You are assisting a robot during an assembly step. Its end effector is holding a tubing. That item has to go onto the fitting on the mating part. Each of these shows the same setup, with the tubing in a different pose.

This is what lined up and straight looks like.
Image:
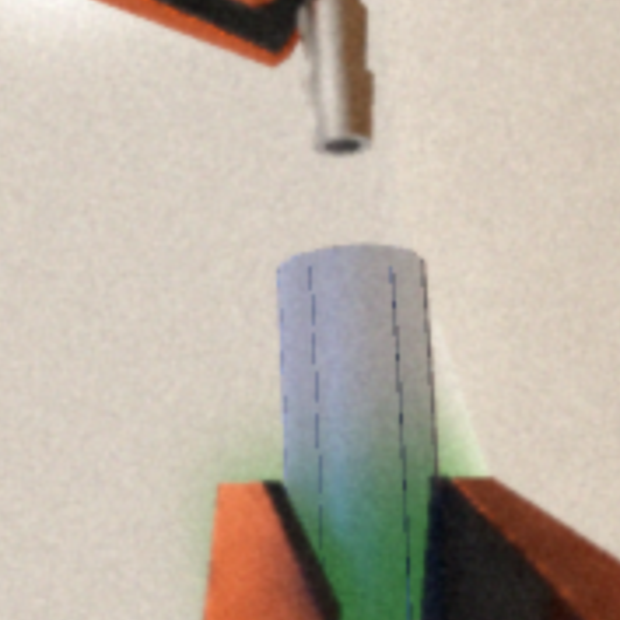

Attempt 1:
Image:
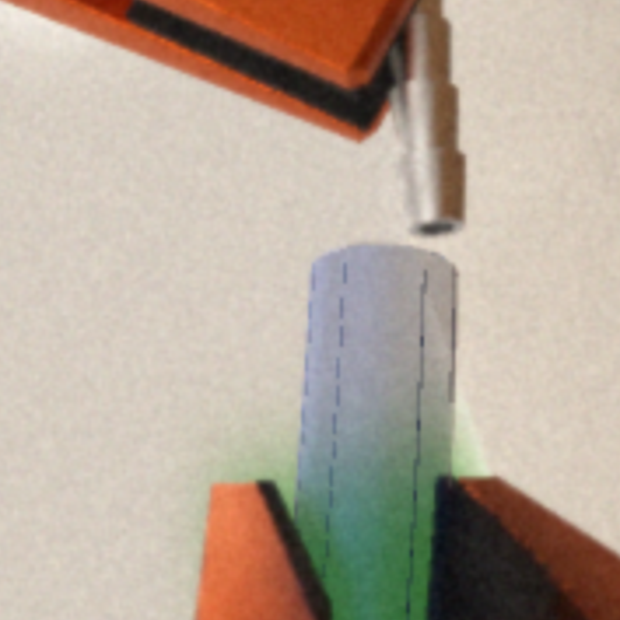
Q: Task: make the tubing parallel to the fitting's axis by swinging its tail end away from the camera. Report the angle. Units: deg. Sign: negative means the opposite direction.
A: 4
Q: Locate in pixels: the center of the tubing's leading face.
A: [384, 268]
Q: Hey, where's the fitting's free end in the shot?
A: [436, 228]
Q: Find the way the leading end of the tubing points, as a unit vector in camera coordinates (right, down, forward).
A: [0.11, -0.92, 0.38]

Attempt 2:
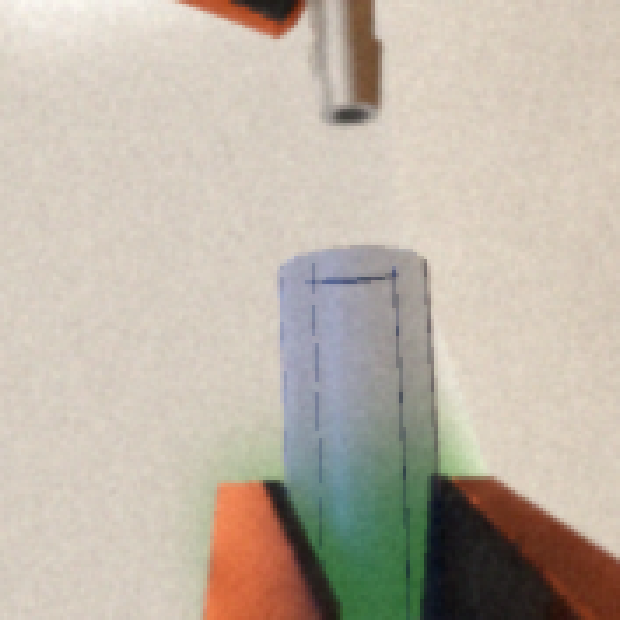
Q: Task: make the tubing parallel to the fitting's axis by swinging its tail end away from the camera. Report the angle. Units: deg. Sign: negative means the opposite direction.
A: -2
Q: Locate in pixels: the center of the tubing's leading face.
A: [352, 265]
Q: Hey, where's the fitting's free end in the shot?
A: [350, 115]
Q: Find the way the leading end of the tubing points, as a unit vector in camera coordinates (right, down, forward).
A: [0.00, -0.95, 0.32]

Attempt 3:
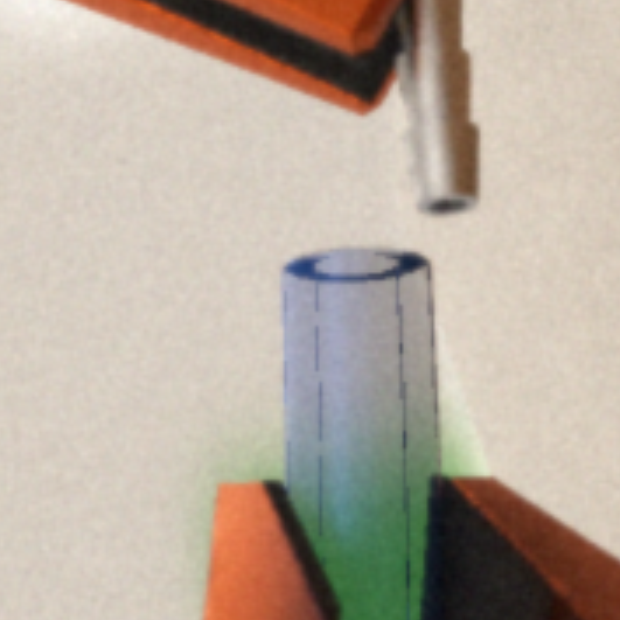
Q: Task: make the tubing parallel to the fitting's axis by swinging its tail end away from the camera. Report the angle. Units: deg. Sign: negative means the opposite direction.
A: -3
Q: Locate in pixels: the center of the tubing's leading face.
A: [356, 265]
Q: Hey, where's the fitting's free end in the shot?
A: [447, 206]
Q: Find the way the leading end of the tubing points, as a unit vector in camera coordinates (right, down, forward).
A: [0.01, -0.95, 0.30]

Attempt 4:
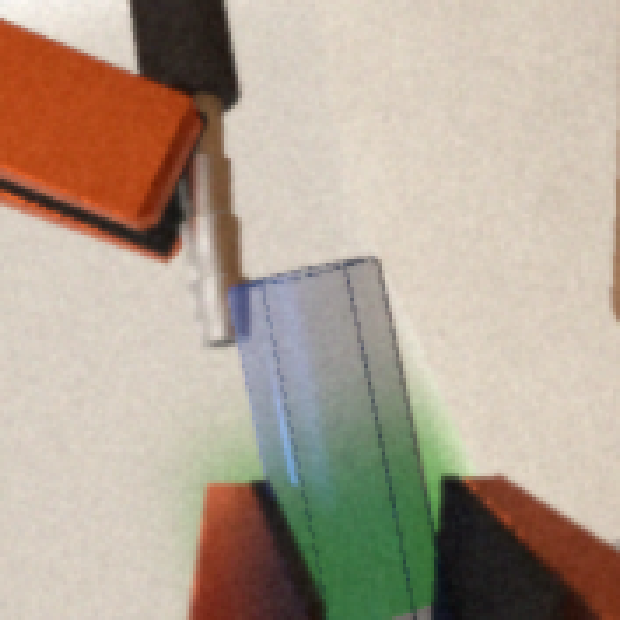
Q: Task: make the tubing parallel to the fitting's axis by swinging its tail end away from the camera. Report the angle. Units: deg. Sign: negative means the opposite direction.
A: -12
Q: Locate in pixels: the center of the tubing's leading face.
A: [303, 273]
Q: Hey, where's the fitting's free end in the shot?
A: [226, 342]
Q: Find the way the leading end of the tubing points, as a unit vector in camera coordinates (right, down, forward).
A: [-0.19, -0.97, 0.15]
